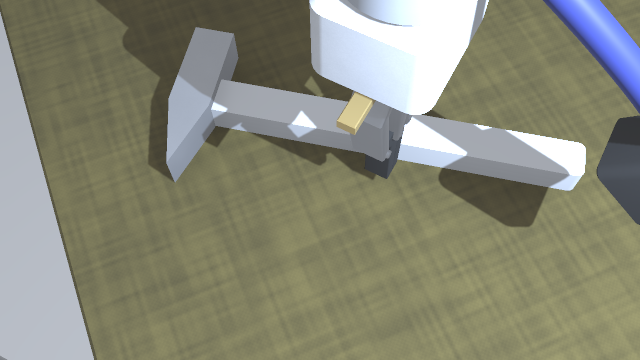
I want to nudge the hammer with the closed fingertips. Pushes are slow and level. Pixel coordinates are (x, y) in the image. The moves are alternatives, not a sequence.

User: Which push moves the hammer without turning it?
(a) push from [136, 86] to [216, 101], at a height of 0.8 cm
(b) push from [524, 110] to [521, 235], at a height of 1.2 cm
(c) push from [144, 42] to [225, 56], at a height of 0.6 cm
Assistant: (a)

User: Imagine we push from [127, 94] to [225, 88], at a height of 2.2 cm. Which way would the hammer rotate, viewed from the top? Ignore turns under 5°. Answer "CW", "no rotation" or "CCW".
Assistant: no rotation

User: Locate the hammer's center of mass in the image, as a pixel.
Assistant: [224, 97]
